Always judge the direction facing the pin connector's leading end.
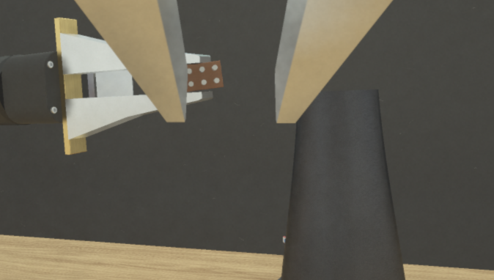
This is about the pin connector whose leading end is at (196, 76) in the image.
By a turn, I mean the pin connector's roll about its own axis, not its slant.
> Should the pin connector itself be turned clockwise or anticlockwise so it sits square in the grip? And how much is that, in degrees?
Clockwise, 5°
